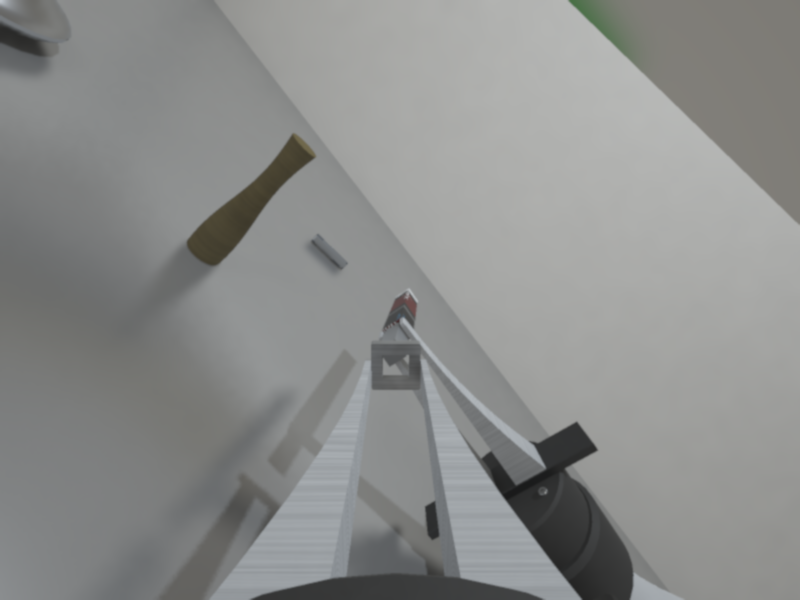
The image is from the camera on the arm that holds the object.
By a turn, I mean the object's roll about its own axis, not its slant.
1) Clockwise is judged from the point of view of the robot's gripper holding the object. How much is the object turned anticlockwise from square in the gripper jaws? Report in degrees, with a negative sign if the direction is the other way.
0.0
